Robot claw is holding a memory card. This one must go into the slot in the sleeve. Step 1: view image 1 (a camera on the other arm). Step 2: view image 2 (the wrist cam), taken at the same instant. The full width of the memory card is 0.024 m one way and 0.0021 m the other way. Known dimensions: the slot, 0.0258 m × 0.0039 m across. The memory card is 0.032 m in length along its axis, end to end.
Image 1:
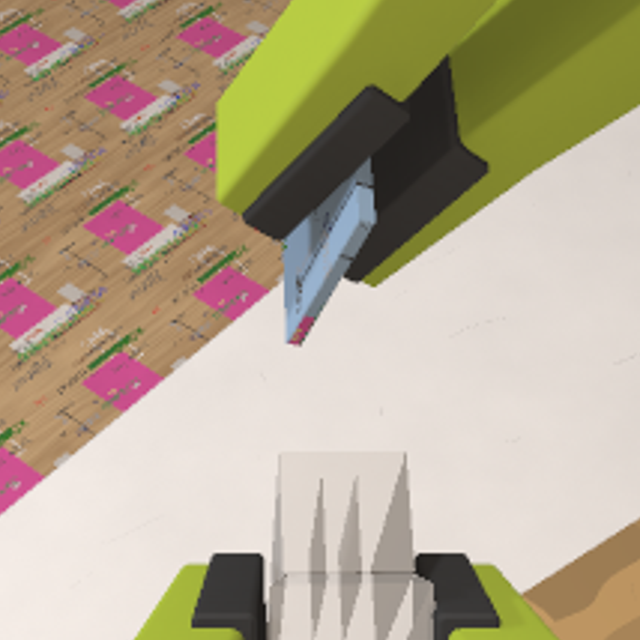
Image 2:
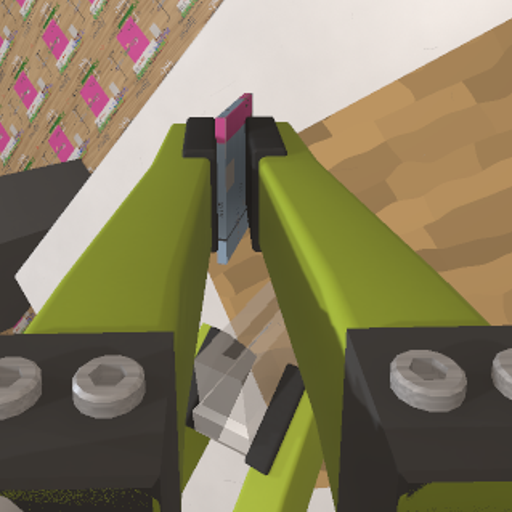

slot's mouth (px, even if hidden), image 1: [330, 516]
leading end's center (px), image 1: [327, 287]
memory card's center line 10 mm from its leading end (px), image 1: [324, 228]
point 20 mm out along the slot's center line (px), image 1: [323, 372]
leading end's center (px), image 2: [236, 240]
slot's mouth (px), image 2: [256, 325]
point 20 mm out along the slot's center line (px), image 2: [250, 259]
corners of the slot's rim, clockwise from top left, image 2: [275, 295], [288, 299], [235, 360], [222, 354]
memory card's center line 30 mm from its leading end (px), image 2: [235, 113]
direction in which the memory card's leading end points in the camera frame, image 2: [0.02, 0.96, 0.29]
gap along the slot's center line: 28.7 mm
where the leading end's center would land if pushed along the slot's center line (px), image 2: [246, 339]
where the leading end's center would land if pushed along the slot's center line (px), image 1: [338, 497]
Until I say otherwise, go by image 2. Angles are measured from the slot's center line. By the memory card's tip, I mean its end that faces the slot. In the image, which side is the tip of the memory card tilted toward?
Left
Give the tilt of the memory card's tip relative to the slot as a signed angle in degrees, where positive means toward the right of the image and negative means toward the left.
-5°
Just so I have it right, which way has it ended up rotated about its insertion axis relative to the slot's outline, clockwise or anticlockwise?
Anticlockwise
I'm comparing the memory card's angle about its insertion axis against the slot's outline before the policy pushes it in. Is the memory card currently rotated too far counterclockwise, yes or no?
Yes.
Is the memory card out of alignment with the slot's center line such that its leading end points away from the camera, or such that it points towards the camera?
towards
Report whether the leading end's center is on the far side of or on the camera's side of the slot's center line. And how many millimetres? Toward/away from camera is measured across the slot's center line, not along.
camera's side, 5.0 mm
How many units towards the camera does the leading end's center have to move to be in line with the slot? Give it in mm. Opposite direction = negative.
-5.0
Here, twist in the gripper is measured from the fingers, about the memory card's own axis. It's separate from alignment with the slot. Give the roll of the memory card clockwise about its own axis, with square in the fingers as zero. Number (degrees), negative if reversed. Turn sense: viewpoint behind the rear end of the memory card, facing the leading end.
17
